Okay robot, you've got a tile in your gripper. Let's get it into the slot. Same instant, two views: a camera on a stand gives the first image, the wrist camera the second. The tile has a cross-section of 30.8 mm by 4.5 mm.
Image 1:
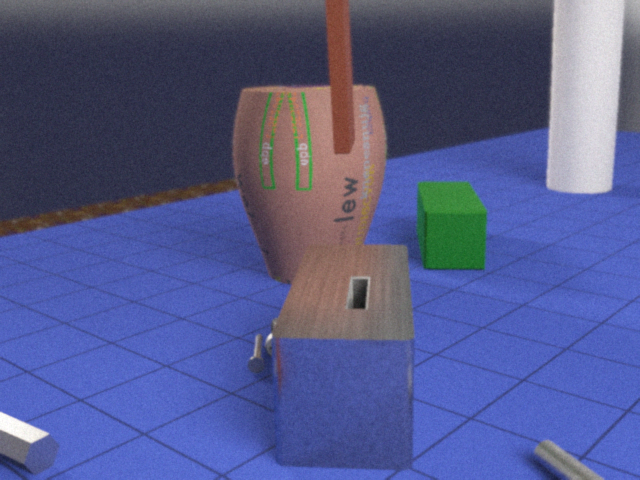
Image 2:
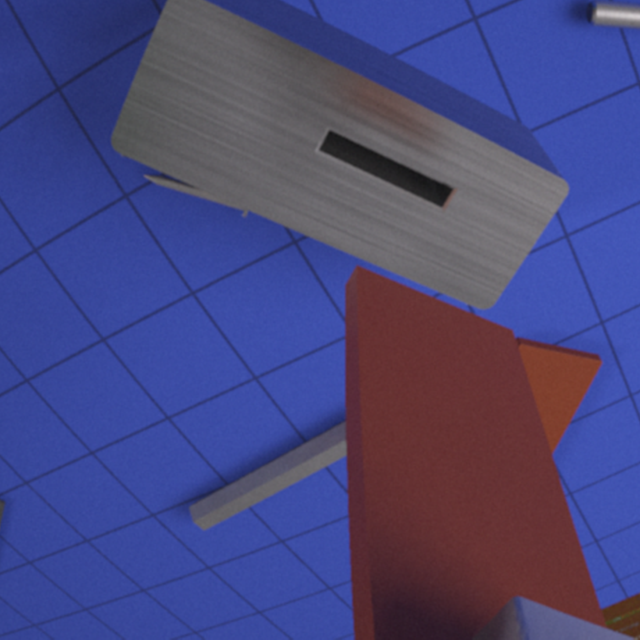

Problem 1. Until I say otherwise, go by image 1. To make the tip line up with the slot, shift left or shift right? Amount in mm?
Right, 4 mm

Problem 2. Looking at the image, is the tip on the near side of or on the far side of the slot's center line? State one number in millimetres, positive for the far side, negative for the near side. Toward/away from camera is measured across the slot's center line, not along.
-7

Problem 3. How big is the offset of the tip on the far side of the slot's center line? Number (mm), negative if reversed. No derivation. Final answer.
-7

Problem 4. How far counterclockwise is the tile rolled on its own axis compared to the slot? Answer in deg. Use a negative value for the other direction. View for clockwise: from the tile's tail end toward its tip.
0.0

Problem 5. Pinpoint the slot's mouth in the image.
[358, 291]

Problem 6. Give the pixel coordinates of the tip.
[345, 146]

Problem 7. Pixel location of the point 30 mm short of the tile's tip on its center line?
[339, 42]

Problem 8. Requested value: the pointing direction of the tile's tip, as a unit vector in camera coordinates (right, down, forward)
[0.06, 0.97, 0.24]

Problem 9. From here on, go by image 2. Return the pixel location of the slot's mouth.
[387, 170]

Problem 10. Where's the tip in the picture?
[431, 308]

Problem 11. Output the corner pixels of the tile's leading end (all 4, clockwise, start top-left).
[356, 264], [512, 329], [499, 347], [344, 284]

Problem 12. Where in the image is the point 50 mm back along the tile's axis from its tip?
[473, 541]

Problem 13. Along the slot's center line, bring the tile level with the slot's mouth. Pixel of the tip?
[408, 196]

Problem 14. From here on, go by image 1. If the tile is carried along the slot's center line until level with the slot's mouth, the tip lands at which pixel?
[346, 298]
